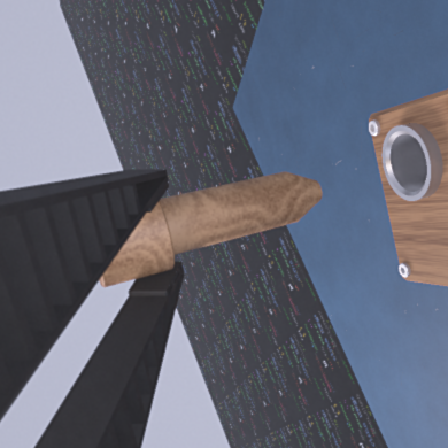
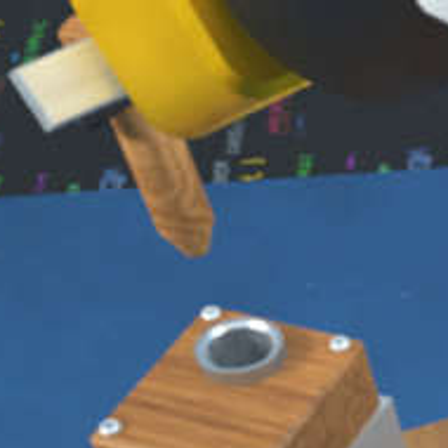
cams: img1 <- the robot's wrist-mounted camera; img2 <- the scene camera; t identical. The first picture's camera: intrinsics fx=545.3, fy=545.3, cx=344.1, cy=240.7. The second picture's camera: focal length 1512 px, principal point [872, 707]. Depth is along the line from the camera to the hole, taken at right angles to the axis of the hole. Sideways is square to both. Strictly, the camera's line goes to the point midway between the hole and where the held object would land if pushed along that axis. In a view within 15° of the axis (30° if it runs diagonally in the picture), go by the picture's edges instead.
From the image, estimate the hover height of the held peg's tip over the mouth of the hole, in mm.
35

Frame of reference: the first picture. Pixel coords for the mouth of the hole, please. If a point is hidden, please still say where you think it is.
[405, 163]

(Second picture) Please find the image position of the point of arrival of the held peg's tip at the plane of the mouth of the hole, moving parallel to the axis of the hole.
[233, 346]

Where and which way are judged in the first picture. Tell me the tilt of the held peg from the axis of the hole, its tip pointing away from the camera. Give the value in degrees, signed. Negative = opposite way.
-2

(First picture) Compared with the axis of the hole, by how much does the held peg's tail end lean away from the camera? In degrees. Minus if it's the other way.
2

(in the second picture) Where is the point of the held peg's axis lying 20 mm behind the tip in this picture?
[172, 189]

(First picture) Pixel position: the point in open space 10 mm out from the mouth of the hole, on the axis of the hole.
[382, 169]

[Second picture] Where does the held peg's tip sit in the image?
[196, 250]

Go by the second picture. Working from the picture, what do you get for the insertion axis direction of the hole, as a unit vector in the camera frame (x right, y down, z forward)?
[-0.04, 0.60, 0.80]

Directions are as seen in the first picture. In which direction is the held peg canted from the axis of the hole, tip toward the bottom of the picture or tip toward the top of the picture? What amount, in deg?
1 degree down

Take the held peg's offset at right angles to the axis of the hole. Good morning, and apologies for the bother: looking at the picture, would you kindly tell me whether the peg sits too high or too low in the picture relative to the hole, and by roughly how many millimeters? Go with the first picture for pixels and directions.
Too low, by 1 mm

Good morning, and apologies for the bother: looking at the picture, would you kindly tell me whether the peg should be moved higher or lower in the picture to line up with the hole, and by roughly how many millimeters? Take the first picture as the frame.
Higher, by 1 mm

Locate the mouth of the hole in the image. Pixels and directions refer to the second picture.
[238, 344]

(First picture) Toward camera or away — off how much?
1 mm away from the camera.

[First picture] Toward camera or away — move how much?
1 mm toward the camera.

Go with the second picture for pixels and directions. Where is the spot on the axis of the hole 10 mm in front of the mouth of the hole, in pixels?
[228, 318]

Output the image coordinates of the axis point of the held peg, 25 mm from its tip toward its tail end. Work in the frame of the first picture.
[242, 208]

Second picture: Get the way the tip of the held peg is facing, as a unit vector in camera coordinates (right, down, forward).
[0.00, 0.62, 0.78]

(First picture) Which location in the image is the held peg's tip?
[317, 190]

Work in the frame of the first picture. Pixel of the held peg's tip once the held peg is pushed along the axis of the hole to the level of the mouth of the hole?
[404, 167]
